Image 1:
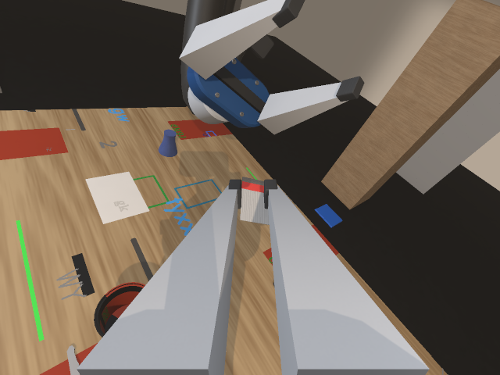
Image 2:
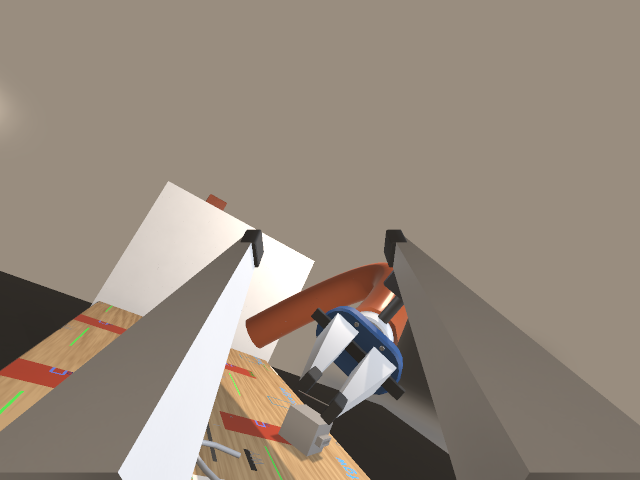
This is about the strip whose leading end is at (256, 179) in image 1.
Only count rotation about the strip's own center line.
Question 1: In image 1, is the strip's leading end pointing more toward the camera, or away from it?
away
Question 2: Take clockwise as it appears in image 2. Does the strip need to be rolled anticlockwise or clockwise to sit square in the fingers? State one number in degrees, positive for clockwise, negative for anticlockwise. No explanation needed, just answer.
19
